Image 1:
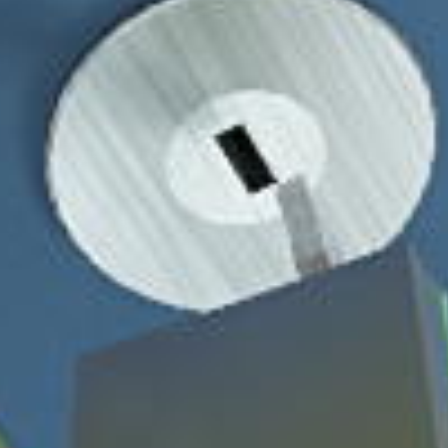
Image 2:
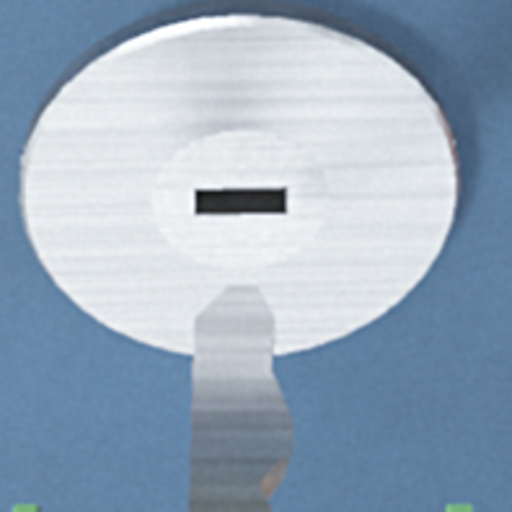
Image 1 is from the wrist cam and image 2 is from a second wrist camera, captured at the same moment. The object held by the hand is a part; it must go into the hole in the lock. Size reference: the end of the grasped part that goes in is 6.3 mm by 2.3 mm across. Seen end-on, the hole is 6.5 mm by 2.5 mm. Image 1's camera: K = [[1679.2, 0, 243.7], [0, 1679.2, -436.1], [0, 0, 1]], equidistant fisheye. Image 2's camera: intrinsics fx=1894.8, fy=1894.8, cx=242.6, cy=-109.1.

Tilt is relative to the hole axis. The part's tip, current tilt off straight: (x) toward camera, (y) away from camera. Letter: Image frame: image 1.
x

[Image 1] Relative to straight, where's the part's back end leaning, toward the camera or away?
It's leaning away from the camera.

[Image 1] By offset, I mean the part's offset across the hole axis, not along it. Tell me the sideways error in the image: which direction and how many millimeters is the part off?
Right, 2.8 mm

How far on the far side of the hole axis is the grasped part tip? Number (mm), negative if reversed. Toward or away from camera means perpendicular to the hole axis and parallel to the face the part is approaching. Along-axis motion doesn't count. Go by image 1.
-0.5
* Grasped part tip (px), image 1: [294, 187]
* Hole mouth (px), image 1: [246, 159]
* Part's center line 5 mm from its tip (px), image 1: [308, 226]
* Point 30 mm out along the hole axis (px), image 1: [319, 406]
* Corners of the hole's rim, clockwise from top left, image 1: [212, 135], [241, 121], [278, 182], [250, 196]
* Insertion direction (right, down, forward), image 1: [-0.15, -0.20, 0.97]
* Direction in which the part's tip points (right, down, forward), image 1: [-0.16, -0.23, 0.96]
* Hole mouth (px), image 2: [240, 201]
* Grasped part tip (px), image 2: [243, 297]
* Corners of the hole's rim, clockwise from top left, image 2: [193, 188], [288, 186], [287, 213], [193, 215]
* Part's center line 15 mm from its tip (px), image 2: [243, 472]
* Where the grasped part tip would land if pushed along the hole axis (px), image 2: [240, 232]
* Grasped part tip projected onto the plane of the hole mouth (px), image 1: [279, 143]

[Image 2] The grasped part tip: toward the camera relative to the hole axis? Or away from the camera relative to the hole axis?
Away

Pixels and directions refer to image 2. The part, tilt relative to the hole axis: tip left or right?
Right

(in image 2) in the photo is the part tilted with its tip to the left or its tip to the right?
right
